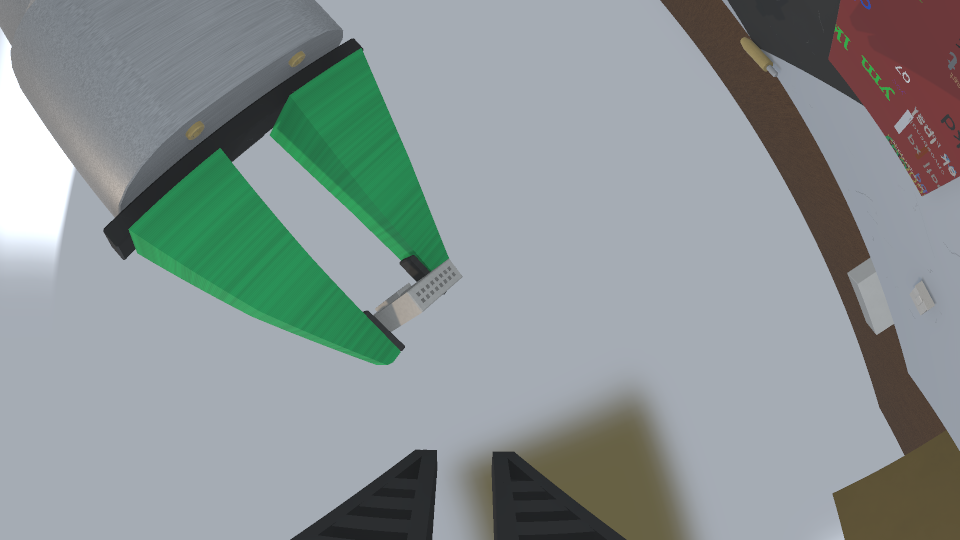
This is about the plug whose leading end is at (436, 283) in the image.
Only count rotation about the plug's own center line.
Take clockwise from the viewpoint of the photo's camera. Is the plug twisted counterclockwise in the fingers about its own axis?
No

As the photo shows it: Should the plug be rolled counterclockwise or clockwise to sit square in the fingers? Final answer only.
Counterclockwise

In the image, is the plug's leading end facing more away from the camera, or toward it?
Toward

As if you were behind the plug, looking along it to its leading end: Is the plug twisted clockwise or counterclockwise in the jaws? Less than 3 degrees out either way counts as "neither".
Counterclockwise

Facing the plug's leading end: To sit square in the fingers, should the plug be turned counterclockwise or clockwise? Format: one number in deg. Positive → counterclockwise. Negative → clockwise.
11.9
